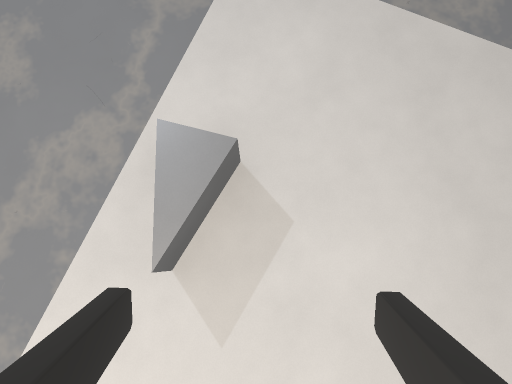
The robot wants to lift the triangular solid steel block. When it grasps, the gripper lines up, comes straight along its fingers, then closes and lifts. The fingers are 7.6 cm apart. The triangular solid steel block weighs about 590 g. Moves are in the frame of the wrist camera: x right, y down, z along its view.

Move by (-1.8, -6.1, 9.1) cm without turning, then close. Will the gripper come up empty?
No
